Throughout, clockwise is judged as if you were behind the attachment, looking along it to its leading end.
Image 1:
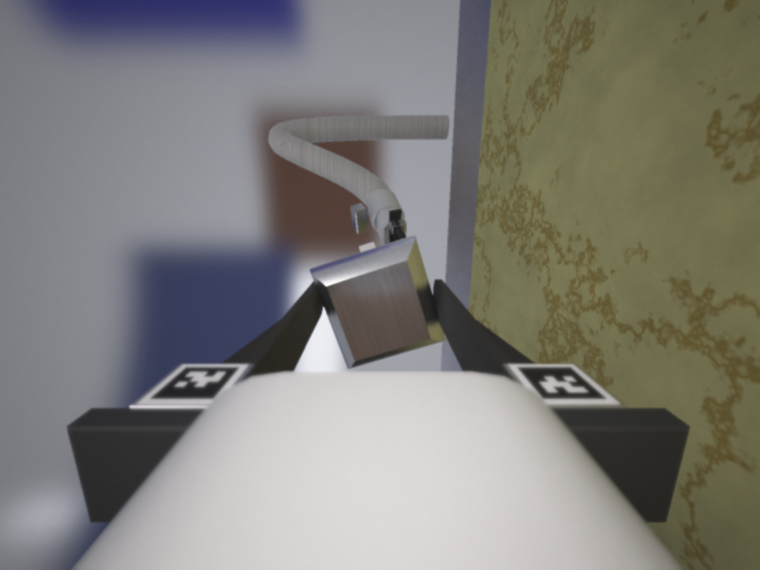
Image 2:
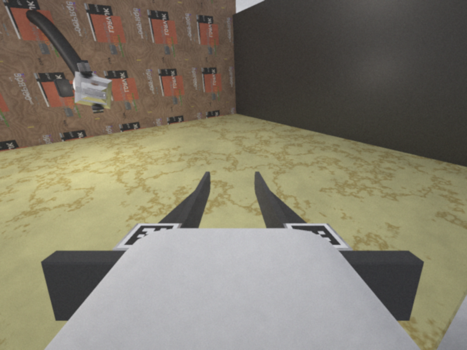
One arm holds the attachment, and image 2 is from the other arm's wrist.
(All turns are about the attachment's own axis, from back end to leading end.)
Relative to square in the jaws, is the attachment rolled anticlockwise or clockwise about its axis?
anticlockwise
